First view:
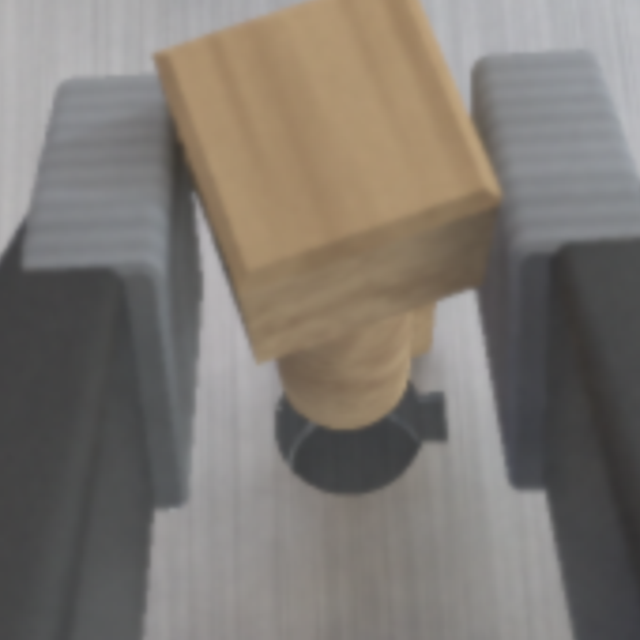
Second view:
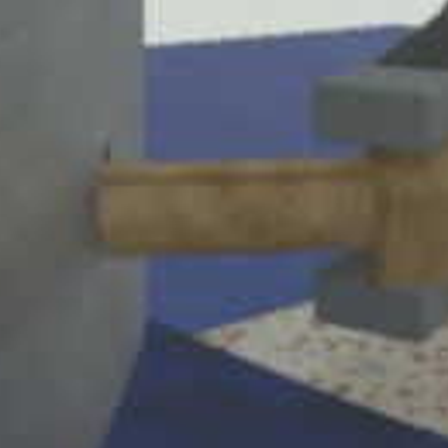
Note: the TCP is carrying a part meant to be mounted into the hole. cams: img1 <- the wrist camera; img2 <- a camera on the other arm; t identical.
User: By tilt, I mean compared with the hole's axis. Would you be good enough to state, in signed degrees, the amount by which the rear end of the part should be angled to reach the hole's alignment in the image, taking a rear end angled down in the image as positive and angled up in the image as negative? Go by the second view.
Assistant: +4°

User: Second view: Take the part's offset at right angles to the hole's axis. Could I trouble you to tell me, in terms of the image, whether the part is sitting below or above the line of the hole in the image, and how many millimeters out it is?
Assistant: Below, 2 mm

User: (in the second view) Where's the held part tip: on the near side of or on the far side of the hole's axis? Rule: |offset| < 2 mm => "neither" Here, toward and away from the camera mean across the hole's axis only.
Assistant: near side

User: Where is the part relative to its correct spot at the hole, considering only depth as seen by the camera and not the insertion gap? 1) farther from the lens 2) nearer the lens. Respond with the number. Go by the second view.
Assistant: 2

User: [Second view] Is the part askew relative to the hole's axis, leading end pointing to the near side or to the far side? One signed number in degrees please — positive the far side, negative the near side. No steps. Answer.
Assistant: -5

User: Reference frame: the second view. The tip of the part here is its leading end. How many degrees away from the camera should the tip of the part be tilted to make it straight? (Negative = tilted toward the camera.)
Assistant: 5°

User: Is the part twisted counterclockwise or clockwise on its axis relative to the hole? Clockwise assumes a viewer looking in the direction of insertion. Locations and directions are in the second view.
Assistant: counterclockwise

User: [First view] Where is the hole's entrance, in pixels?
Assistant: (349, 422)

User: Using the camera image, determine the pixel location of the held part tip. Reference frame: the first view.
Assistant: (343, 364)

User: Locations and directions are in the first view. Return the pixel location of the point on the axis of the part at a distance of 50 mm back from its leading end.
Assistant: (328, 169)

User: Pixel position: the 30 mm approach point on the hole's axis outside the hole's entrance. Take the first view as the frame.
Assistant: (329, 294)

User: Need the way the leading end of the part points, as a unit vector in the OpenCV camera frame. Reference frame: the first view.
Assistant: [0.04, 0.32, 0.95]

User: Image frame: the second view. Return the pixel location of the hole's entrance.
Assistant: (107, 202)

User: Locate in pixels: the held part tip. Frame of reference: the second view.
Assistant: (105, 214)

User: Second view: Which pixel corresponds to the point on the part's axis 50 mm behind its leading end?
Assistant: (434, 205)

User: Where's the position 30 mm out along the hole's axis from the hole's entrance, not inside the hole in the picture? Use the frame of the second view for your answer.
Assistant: (300, 210)

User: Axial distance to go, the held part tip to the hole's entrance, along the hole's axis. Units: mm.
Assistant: 1 mm

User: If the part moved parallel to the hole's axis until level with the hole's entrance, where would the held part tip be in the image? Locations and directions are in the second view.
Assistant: (99, 214)

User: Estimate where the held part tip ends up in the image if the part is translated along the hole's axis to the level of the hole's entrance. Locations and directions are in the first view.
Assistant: (344, 368)
